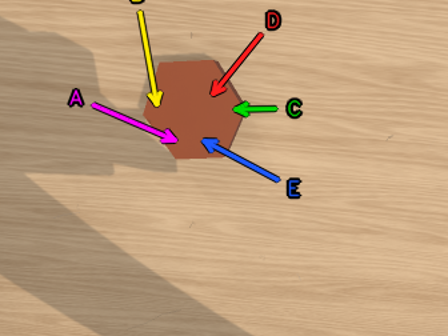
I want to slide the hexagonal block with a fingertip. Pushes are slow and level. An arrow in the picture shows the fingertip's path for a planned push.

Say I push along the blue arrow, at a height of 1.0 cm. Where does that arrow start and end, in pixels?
From (277, 179) to (204, 141)

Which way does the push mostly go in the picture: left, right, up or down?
left

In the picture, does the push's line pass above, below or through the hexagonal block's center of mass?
Below it

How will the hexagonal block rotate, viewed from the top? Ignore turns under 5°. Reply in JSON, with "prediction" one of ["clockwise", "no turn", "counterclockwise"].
{"prediction": "clockwise"}
